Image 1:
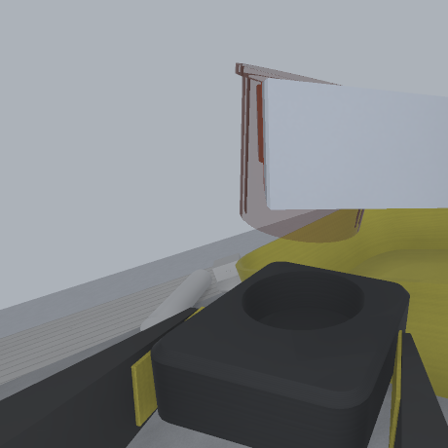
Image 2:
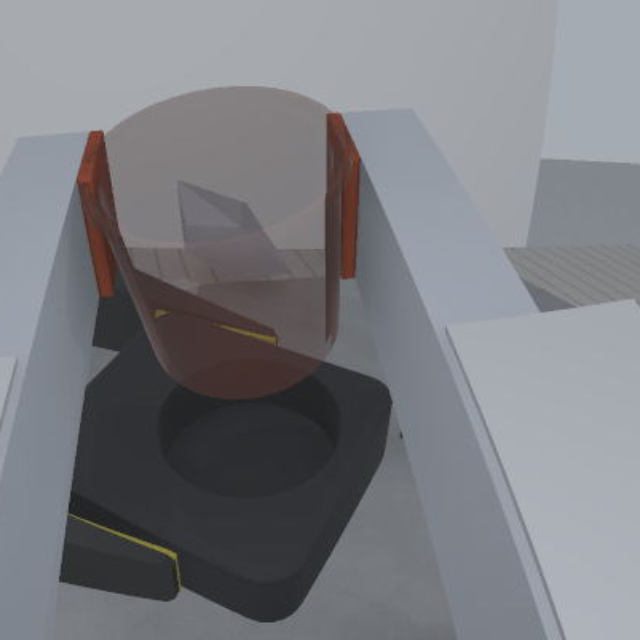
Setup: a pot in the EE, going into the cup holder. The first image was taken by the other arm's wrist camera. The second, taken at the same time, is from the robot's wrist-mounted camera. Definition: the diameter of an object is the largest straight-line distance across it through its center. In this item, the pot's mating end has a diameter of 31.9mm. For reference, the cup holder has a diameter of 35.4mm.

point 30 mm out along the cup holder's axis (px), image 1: (308, 197)
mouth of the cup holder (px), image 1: (305, 296)
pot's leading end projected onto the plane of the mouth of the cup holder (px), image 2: (250, 416)
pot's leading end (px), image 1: (302, 217)
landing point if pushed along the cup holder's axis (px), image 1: (300, 296)
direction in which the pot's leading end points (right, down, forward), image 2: [0.16, 0.80, 0.58]

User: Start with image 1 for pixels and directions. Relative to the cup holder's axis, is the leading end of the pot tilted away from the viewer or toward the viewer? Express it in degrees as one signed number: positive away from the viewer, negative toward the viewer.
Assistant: 4
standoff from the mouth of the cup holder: 24.3 mm
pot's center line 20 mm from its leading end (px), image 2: (228, 235)

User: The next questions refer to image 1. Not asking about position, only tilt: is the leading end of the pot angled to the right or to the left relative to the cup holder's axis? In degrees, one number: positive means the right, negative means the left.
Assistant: -7
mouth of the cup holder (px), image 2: (248, 422)
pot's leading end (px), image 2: (245, 323)
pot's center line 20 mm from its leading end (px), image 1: (312, 144)

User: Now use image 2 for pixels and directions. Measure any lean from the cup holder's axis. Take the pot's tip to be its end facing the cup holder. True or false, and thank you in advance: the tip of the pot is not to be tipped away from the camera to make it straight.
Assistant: True

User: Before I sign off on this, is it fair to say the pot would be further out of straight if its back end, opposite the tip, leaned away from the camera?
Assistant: No
